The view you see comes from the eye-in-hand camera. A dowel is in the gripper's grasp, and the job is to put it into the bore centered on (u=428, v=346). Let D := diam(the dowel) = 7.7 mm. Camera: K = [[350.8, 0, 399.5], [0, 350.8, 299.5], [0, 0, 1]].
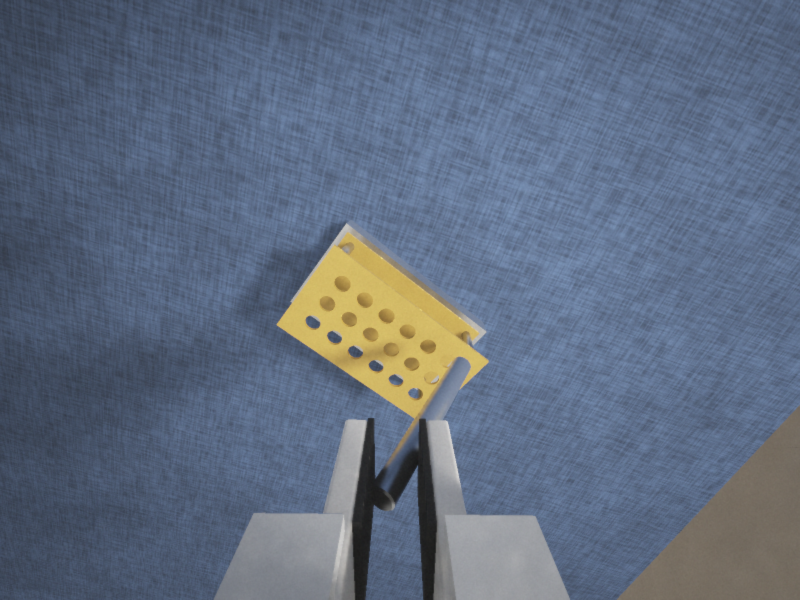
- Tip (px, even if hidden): (461, 364)
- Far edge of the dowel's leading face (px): (462, 371)
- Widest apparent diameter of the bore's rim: 16 px
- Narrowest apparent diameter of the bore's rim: 14 px
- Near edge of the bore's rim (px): (427, 339)
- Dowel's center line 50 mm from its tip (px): (408, 453)
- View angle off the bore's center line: 29°
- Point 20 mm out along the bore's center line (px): (428, 369)
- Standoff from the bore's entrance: 29.0 mm
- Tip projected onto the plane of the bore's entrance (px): (455, 331)
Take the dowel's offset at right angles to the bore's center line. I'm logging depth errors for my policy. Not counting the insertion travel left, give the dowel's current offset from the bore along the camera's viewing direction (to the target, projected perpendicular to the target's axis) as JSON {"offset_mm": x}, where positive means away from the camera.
{"offset_mm": -6.7}
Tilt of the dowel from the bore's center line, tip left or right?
Right
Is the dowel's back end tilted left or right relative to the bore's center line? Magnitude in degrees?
Left, 23°
